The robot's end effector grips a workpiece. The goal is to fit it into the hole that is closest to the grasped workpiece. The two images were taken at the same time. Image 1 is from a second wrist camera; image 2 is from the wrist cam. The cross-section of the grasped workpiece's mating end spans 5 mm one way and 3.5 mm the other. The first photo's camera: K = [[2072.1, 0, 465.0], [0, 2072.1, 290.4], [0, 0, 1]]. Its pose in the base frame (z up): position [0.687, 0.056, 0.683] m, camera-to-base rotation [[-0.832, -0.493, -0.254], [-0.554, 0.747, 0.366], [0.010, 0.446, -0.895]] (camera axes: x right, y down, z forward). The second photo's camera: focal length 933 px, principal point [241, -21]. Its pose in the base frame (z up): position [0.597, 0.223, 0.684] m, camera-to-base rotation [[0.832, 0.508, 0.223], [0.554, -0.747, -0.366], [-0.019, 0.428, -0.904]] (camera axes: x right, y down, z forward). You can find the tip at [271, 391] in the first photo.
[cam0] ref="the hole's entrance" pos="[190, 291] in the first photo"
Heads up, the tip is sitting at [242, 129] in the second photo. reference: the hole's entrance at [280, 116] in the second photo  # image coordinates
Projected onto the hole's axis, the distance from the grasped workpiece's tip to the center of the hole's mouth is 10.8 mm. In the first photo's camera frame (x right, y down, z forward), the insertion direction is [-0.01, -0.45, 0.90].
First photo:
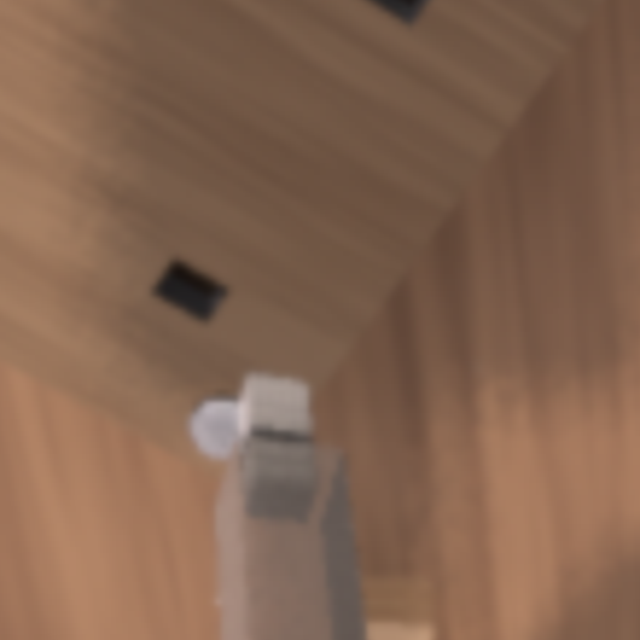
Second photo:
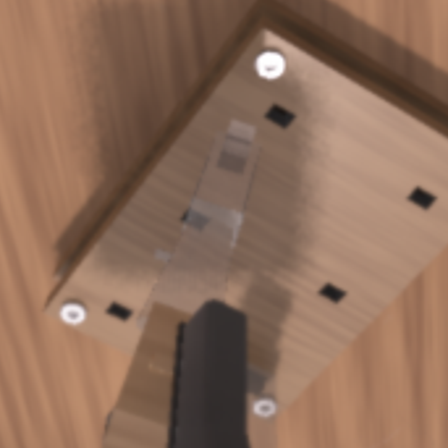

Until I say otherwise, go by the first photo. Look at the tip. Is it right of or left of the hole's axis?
right
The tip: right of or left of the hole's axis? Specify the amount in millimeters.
right, 8.4 mm
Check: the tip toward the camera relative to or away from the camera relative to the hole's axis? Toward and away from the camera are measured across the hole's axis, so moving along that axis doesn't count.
away
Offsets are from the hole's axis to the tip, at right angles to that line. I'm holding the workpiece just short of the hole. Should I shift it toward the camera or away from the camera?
I should shift it toward the camera.
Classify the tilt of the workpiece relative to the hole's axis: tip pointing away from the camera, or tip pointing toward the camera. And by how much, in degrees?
toward, 8°
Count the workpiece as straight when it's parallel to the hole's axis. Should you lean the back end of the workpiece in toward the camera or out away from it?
toward
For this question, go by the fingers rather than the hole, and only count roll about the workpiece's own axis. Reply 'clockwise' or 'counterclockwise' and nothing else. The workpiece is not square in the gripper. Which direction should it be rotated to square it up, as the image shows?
clockwise
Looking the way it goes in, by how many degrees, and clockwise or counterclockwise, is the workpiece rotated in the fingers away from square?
It's rotated 19° counterclockwise away from square.
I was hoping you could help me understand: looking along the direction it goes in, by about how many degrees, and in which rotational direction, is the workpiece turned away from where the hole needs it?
18° counterclockwise
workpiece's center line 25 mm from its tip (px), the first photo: [289, 600]
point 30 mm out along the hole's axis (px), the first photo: [146, 470]
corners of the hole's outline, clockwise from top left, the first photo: [174, 256], [231, 289], [206, 325], [149, 292]
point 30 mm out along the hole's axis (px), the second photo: [283, 209]
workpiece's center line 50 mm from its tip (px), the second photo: [195, 276]
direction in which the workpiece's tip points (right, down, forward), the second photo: [0.14, -0.27, 0.95]
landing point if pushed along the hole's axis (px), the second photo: [243, 99]
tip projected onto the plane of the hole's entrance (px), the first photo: [280, 331]
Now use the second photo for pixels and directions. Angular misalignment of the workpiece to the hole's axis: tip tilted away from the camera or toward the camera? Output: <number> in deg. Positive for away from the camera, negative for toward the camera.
+9
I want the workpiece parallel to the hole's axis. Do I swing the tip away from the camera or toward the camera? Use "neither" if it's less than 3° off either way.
toward
